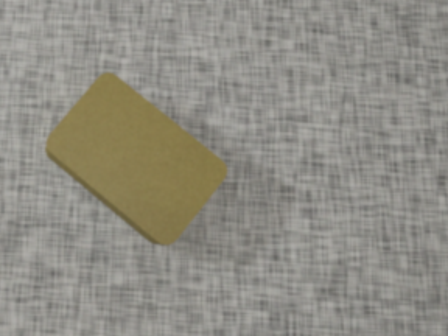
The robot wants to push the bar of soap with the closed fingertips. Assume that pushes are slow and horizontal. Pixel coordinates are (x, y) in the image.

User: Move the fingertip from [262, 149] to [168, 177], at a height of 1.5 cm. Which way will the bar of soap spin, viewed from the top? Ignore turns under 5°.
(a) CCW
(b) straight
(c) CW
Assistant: c
